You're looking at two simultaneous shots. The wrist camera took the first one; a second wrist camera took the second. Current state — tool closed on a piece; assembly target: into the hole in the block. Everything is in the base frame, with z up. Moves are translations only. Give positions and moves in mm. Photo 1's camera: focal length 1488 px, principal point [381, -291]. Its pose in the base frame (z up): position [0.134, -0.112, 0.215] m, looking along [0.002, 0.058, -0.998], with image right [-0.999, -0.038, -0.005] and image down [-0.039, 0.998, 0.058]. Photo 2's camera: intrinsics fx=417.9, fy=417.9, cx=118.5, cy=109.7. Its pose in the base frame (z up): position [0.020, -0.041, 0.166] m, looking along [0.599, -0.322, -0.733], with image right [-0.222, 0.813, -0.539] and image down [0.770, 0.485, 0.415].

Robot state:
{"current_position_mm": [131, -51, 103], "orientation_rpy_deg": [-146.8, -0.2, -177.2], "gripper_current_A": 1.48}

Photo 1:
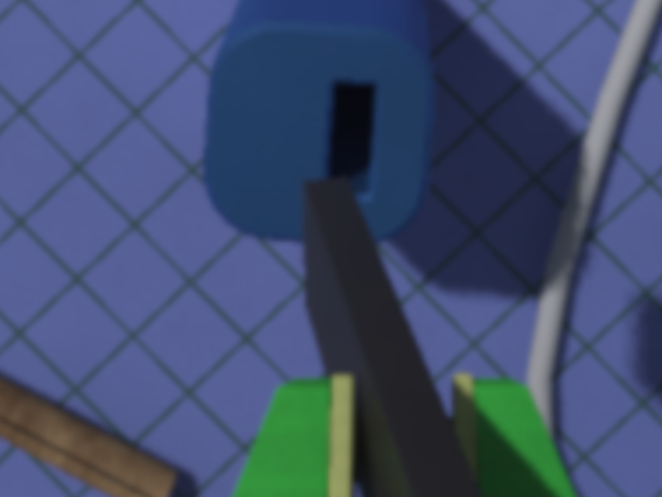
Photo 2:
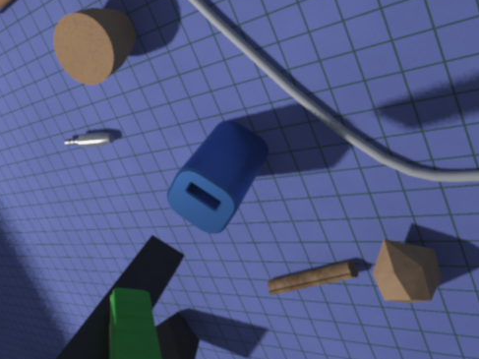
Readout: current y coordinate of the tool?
-51
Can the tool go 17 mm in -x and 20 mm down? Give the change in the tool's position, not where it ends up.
[-17, 0, -20]
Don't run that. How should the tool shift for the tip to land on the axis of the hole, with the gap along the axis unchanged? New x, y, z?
[129, -51, 103]
